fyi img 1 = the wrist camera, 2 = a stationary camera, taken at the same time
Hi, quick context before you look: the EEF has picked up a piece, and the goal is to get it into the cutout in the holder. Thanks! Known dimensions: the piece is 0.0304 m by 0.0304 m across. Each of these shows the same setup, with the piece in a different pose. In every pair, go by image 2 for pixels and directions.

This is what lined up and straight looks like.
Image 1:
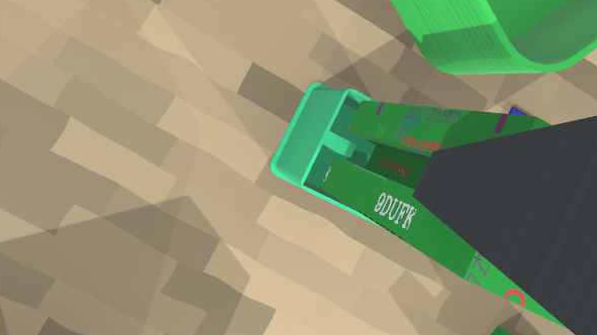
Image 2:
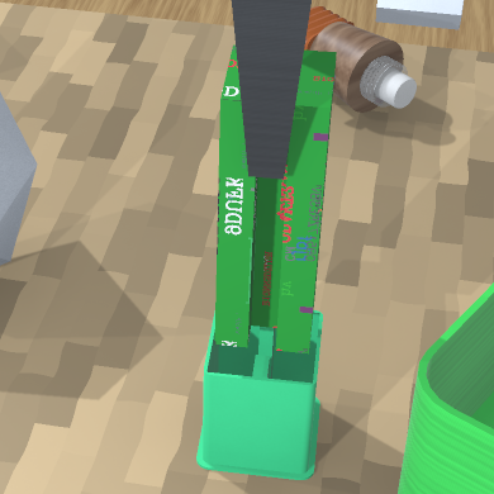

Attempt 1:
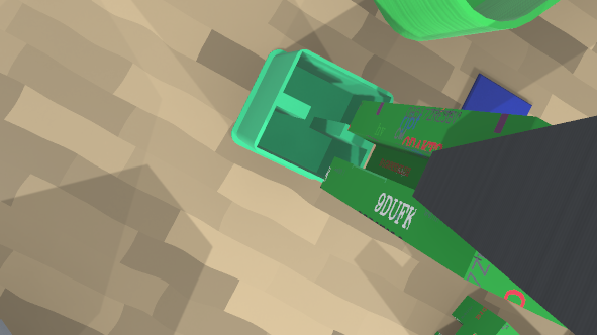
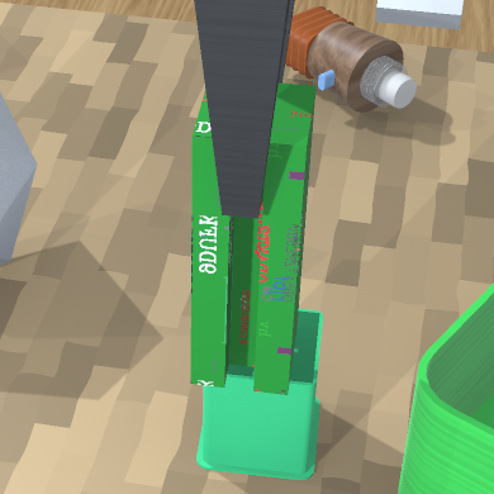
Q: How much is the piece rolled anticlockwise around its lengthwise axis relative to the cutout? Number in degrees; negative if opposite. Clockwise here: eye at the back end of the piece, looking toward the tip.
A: -0.8
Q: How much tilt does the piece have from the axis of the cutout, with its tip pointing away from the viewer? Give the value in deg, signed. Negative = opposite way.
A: 0.0
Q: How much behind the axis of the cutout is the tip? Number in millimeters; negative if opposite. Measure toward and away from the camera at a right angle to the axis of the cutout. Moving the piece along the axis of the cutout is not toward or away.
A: -19
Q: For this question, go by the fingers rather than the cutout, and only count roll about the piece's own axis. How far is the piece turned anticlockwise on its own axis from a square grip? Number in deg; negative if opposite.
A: 0.0
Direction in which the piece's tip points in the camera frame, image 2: [0.01, 0.76, 0.64]

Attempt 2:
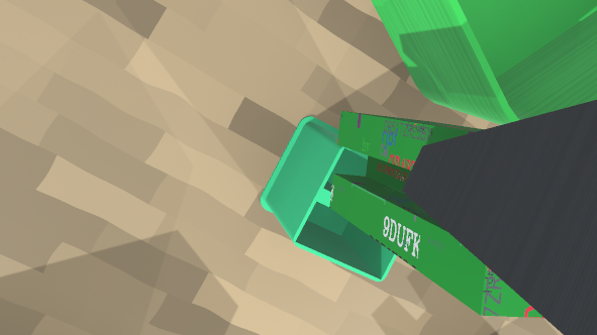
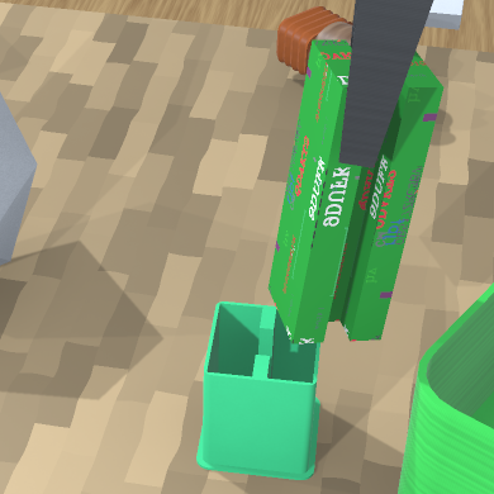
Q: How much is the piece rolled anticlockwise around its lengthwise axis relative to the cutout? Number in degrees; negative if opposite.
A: +19.9
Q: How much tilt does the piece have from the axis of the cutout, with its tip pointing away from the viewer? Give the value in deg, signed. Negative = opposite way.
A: -4.9
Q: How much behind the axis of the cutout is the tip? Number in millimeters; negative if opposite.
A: +7
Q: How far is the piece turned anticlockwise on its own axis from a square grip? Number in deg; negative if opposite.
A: +19.9
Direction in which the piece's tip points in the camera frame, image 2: [-0.09, 0.81, 0.59]

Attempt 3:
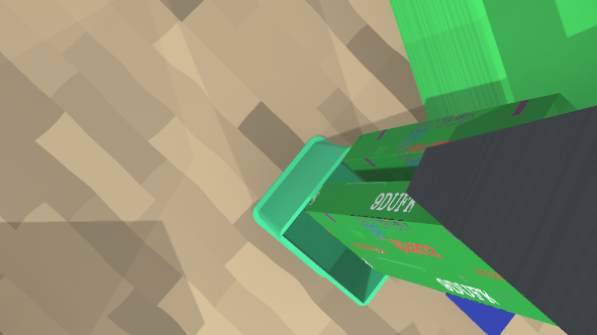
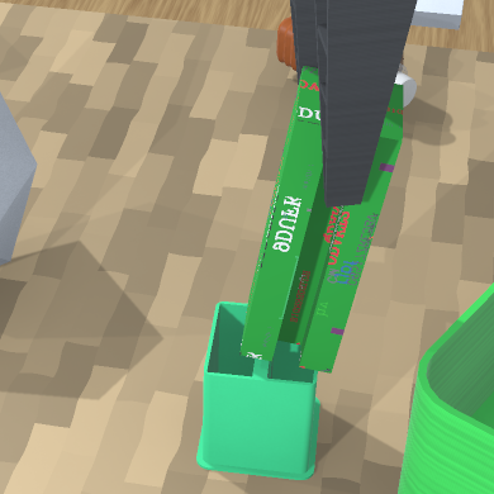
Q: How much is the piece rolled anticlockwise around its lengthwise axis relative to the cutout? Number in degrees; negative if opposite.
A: +0.2
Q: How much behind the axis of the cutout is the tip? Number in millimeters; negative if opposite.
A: +2
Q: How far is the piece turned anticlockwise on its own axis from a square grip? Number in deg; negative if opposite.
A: -14.2
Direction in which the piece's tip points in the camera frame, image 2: [-0.12, 0.75, 0.65]

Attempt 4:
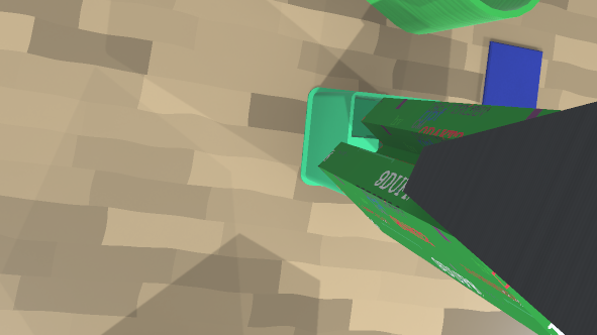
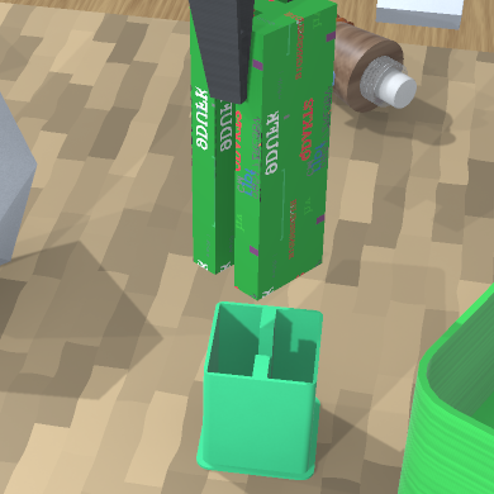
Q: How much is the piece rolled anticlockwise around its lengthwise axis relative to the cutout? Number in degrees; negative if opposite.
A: -39.3
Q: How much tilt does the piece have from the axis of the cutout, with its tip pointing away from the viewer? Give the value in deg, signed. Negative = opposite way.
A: -4.0
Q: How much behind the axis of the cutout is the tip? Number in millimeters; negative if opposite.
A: +15
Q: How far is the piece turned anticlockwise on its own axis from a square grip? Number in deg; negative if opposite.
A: -18.4
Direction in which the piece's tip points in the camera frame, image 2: [0.03, 0.81, 0.59]
